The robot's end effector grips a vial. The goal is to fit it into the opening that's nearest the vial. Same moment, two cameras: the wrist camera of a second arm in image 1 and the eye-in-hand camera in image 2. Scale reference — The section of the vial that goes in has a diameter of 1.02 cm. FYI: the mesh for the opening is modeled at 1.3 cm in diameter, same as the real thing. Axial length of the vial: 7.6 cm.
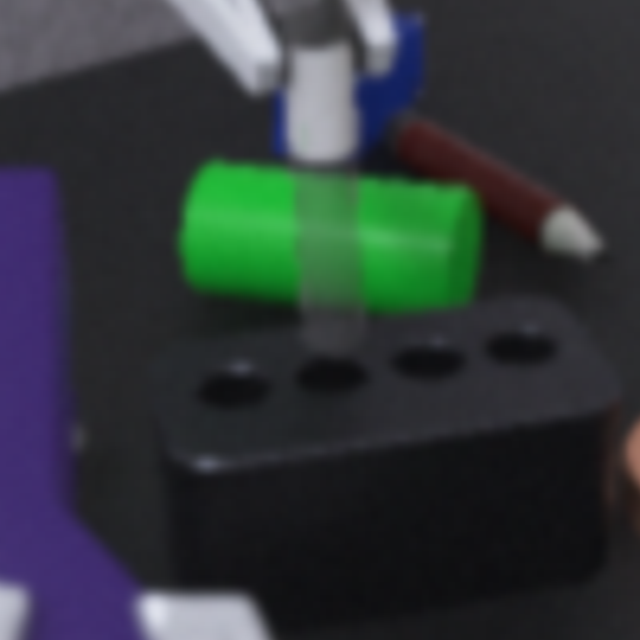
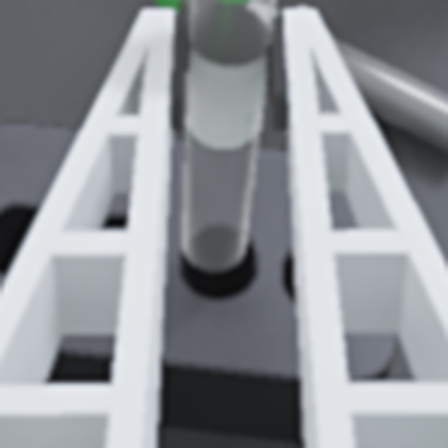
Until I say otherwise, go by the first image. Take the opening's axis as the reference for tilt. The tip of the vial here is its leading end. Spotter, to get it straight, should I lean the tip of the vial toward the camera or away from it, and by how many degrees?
Toward the camera, 5°

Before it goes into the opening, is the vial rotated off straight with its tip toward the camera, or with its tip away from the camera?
It's rotated with its tip away from the camera.
